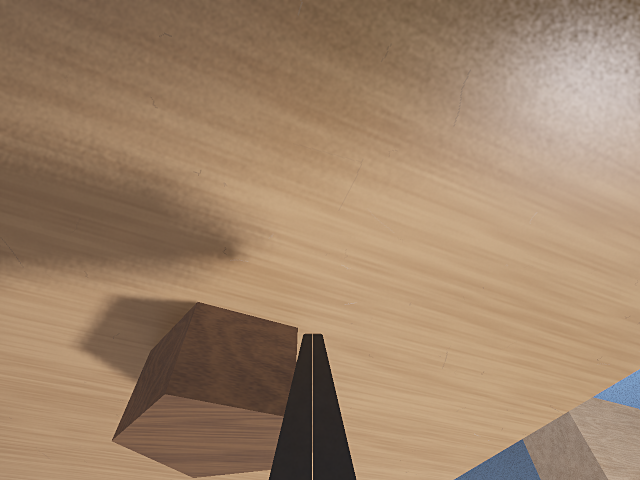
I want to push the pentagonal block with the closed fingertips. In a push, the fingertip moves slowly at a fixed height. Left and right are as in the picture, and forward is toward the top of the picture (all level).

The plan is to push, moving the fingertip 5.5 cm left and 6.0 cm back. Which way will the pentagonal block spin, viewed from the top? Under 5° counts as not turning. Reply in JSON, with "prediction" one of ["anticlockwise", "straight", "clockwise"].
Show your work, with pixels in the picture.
The push goes from [312, 340] to [185, 429].
In the picture, it goes mostly left.
The center of mass is at [223, 394]. Projected to the push's height, it's at [214, 432].
The push's line passes above the center of mass.
Pushing left, above the center of mass, turns it counterclockwise.
Answer: {"prediction": "anticlockwise"}

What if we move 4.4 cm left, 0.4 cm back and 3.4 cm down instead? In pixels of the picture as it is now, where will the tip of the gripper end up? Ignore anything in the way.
[205, 276]

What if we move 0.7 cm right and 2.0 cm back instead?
[332, 373]
